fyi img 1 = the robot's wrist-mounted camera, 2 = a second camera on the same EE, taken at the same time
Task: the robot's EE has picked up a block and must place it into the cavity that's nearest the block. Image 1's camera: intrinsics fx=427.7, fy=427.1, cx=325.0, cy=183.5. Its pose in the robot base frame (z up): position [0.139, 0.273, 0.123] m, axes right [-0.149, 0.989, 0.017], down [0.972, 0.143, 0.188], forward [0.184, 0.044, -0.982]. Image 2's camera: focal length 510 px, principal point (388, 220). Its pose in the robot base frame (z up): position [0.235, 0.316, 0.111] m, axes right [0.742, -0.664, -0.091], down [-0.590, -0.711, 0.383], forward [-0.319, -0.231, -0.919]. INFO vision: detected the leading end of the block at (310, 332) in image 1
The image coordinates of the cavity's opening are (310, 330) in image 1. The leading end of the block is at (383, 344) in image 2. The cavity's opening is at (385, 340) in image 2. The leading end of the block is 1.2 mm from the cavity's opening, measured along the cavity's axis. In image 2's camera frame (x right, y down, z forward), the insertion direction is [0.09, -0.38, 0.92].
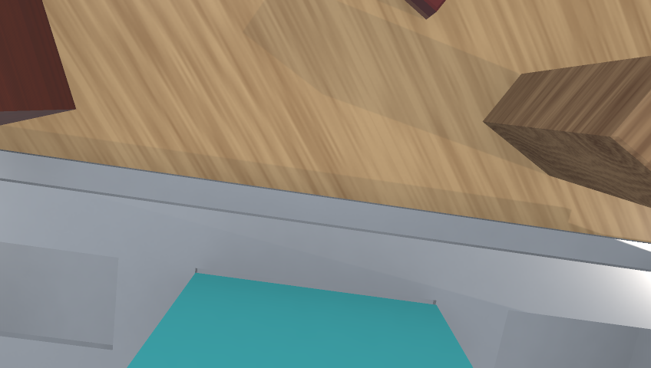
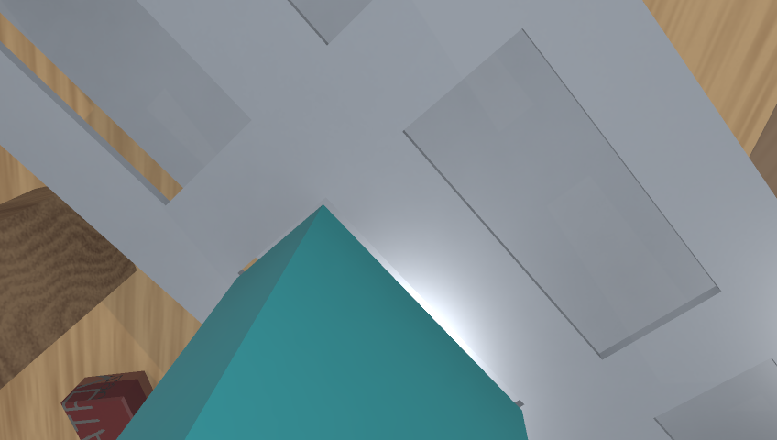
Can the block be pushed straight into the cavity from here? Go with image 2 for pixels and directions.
Yes. It's lined up and straight, so guide it straight in.
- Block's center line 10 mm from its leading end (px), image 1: (309, 358)
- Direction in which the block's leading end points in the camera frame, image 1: [-0.02, -0.19, 0.98]
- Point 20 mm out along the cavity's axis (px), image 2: (372, 420)
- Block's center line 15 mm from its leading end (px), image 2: (374, 402)
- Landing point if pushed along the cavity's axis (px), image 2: (384, 340)
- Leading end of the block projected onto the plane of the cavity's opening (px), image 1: (310, 329)
